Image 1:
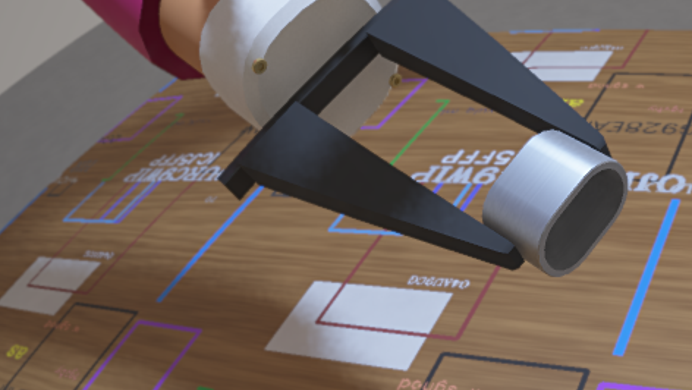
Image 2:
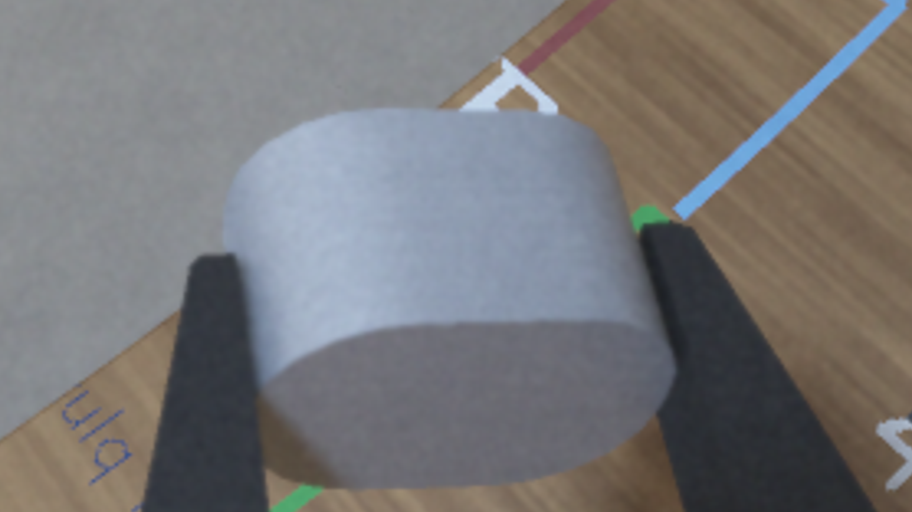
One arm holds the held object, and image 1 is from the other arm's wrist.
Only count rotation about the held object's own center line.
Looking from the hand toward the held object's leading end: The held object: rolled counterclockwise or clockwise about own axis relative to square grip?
clockwise
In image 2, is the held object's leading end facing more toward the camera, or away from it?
away
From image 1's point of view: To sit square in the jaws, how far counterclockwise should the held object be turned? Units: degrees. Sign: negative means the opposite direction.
-6
